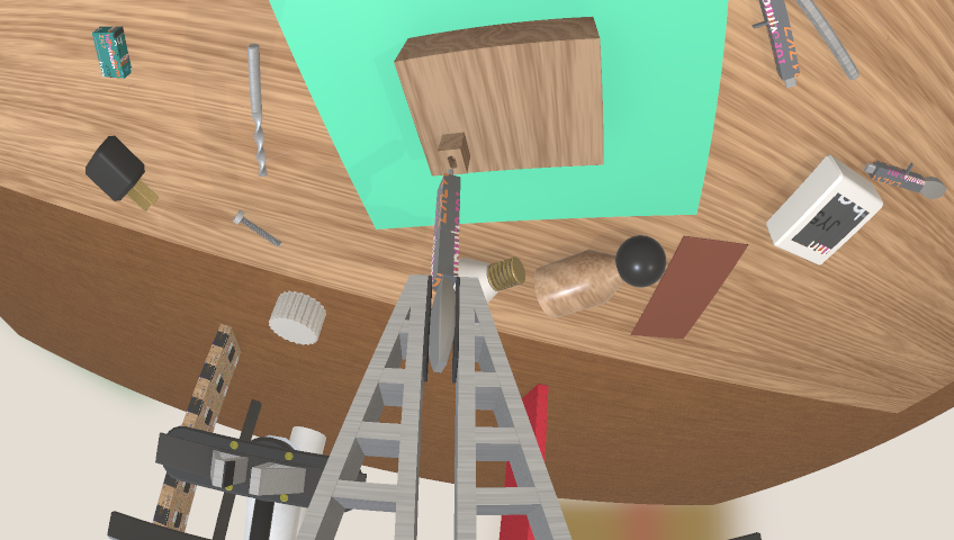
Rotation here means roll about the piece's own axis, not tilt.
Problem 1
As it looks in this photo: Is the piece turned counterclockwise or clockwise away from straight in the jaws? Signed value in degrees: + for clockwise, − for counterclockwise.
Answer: 14

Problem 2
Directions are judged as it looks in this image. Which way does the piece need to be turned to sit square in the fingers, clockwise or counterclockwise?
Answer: counterclockwise
